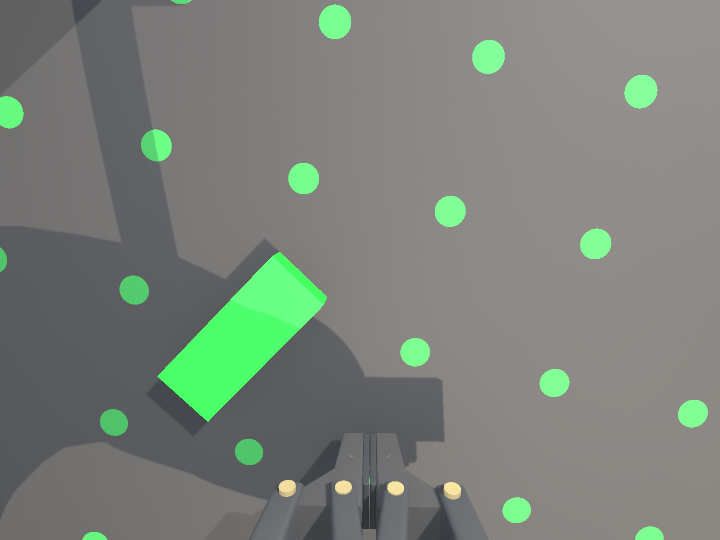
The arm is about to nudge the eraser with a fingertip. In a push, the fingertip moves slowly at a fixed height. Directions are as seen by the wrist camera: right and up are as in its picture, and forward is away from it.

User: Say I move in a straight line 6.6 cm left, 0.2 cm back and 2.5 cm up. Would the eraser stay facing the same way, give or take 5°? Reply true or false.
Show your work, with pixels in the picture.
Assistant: The push goes from (369, 454) to (165, 379).
In the picture, it goes mostly left.
The center of mass is at (244, 335).
The push's line passes below the center of mass.
Pushing left, below the center of mass, turns it clockwise.
Answer: false

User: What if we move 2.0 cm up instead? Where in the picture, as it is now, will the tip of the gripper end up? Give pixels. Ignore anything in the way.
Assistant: (369, 392)

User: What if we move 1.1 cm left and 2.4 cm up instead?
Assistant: (337, 381)

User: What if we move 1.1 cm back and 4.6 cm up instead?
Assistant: (370, 316)
